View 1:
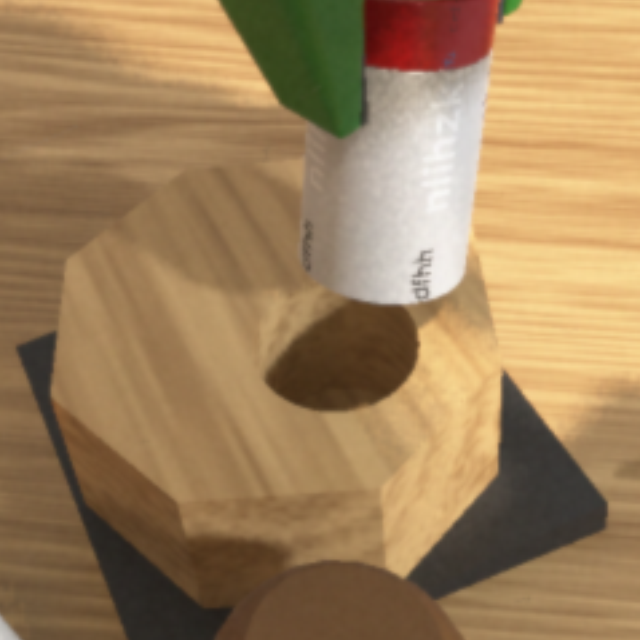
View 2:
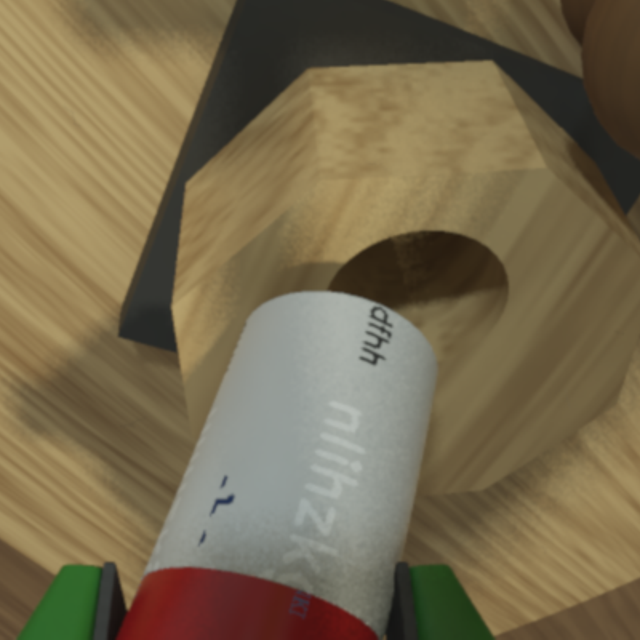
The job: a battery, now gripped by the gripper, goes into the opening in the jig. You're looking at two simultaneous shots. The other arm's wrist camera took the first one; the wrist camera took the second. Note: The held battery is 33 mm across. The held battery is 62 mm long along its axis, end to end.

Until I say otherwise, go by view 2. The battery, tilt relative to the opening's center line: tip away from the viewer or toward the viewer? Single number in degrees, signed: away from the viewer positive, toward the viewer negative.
-2

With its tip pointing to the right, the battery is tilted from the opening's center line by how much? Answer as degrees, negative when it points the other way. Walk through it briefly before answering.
Tip at [338, 358]
30 mm back along its center line: [292, 513]
If it were straight, that would be at [353, 508]
The difference has a component of 61.5 px to the left
At about 7.07 px/mm, that's 61.5 / 7.07 = 8.7 mm
Its tail end leans asin(8.7 / 30) = 17° that way, so its tip points to the right
Answer: 17

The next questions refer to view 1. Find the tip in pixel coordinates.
[381, 258]

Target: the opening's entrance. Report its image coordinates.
[335, 343]

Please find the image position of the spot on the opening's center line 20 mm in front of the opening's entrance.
[329, 276]

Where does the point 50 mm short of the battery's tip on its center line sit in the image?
[403, 26]

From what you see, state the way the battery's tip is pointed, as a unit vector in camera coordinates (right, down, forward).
[-0.03, 0.90, 0.43]

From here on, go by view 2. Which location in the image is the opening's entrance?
[417, 304]

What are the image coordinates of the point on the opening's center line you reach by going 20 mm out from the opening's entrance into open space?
[434, 387]

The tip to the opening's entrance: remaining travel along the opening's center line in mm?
12.3 mm

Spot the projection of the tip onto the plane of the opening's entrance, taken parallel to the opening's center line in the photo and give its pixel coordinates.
[333, 308]

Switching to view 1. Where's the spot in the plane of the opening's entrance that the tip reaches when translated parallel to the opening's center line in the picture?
[383, 299]
